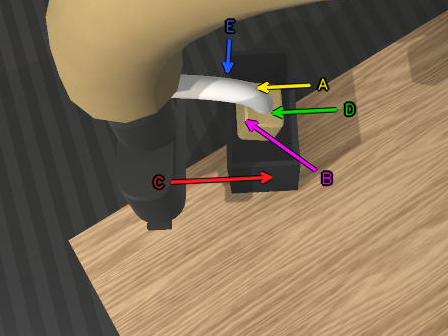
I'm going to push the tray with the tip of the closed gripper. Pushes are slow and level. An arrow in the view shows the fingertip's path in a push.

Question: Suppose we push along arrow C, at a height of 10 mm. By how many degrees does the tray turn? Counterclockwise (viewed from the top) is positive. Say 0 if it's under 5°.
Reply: 37
